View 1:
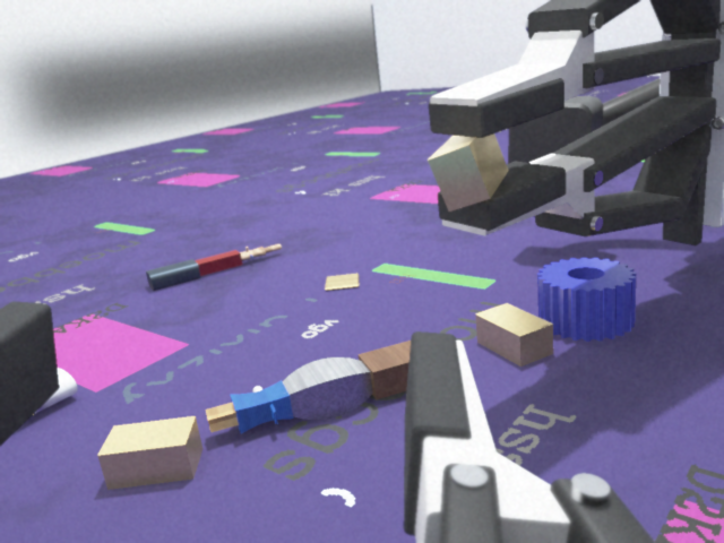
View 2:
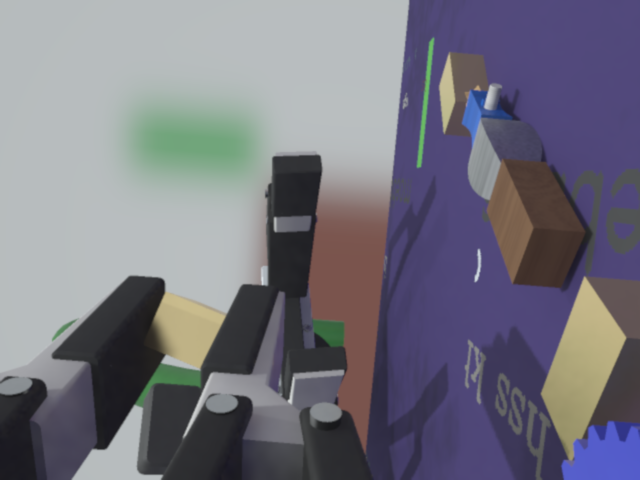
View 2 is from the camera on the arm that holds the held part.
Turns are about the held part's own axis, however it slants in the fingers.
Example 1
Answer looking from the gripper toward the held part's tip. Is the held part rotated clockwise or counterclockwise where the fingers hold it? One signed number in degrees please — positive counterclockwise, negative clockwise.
-17
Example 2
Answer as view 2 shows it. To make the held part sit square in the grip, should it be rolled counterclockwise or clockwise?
counterclockwise
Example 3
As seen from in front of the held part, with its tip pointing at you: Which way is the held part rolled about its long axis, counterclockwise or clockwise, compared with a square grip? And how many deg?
counterclockwise, 17°
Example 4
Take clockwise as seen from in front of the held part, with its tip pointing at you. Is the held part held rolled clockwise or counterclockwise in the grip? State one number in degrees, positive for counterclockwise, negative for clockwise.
17
